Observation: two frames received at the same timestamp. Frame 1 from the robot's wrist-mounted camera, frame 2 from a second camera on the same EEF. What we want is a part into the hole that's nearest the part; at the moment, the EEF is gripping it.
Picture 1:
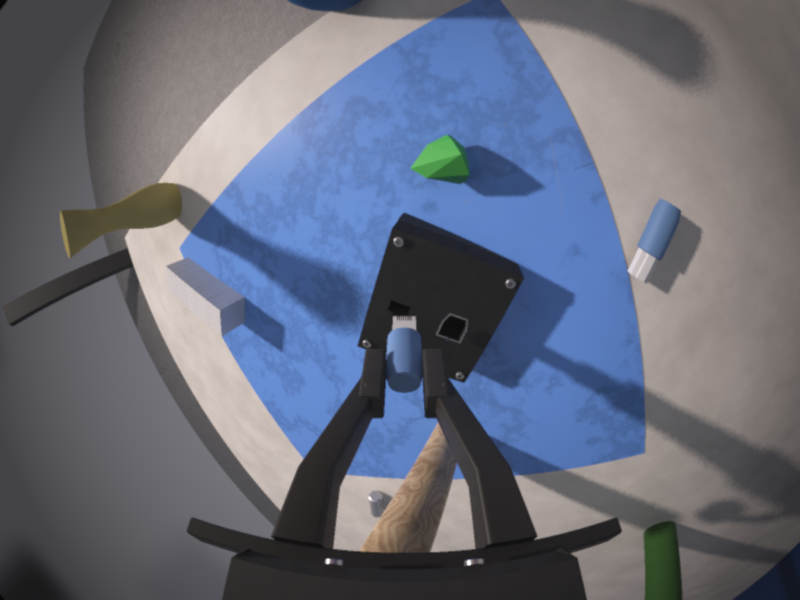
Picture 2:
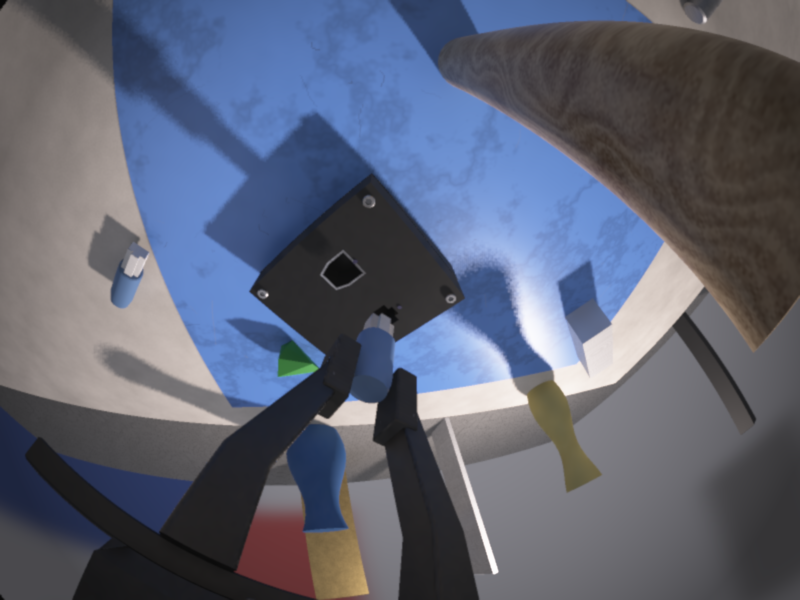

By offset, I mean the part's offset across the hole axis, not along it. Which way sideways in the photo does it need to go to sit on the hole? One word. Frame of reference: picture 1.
left
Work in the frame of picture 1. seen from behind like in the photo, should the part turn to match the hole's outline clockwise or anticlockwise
clockwise
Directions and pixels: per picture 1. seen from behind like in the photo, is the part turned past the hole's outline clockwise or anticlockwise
anticlockwise
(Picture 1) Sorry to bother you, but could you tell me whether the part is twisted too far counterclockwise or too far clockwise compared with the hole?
Counterclockwise
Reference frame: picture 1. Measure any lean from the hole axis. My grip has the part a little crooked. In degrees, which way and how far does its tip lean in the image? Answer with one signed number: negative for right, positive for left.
10°
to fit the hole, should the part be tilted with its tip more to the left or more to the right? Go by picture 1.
right
